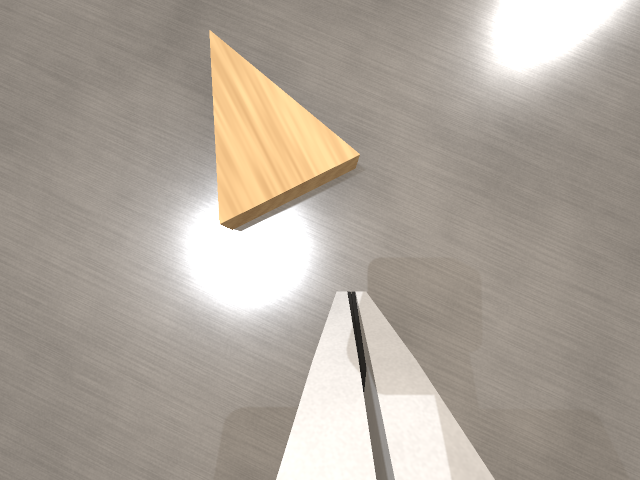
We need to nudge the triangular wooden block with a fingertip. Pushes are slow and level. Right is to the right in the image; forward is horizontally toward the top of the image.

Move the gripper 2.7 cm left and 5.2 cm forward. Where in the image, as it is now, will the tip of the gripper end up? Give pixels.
(279, 168)

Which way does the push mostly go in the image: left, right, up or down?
up

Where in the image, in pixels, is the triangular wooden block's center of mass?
(266, 142)

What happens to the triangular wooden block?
It slides along with almost no turn.

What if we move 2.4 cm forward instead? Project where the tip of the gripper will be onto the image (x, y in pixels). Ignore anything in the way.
(349, 241)
